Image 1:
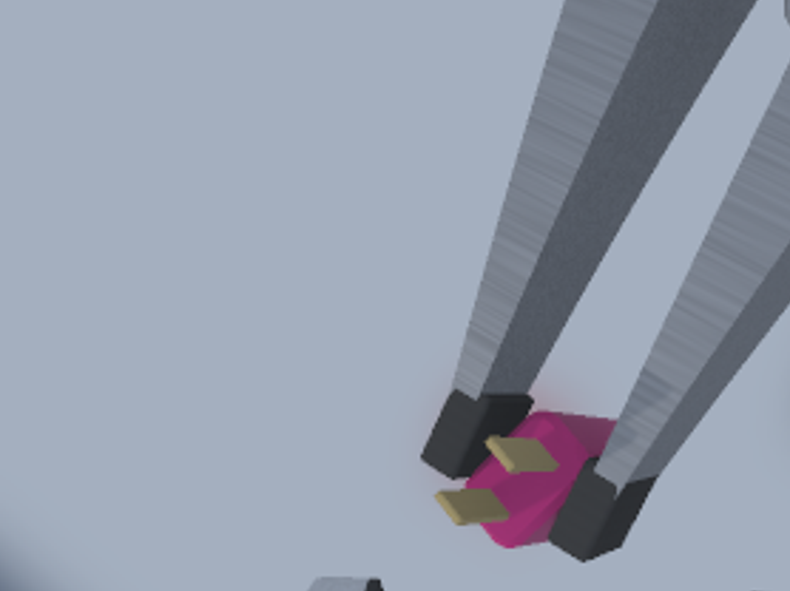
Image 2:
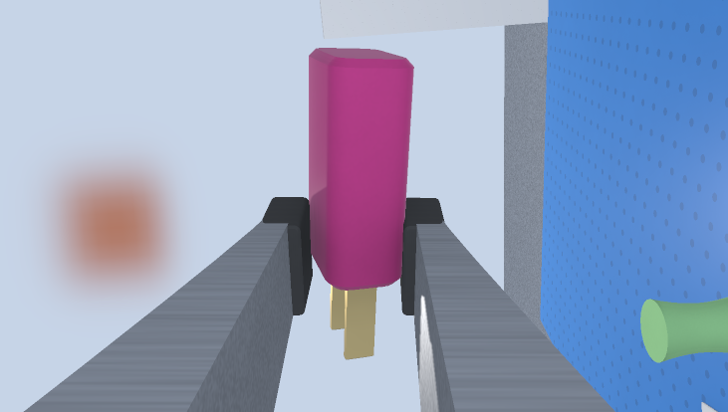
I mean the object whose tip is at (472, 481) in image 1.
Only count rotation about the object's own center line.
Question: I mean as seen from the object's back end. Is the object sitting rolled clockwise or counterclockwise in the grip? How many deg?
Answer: Counterclockwise, 18 degrees
